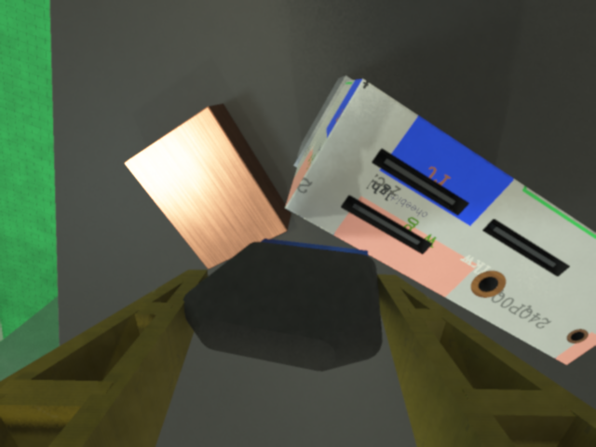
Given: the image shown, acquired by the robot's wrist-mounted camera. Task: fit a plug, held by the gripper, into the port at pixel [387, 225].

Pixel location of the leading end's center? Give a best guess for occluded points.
(313, 250)
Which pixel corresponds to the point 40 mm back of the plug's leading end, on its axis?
(273, 326)
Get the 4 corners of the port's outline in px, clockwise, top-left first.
(348, 194), (433, 243), (422, 255), (339, 207)
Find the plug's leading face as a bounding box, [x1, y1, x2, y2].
[263, 238, 368, 264]
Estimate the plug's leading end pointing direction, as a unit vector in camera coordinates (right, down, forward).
[0.22, -0.23, 0.95]
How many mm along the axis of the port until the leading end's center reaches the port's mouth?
8.7 mm
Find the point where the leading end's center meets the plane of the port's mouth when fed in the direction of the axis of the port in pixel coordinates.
(314, 237)
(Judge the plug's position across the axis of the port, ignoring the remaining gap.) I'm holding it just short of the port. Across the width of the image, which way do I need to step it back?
To the right.
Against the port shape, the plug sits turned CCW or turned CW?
CCW
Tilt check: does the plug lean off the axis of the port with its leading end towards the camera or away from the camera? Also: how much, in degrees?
away, 13°
